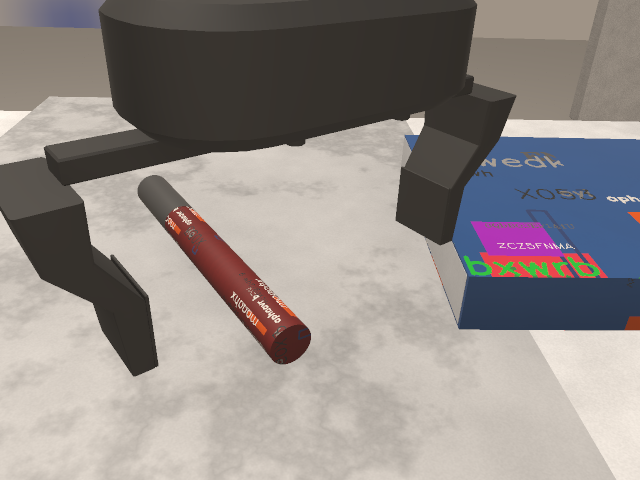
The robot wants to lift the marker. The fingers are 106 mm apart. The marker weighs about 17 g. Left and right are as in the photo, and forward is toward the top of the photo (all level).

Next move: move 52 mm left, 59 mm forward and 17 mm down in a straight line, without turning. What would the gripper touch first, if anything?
Nothing
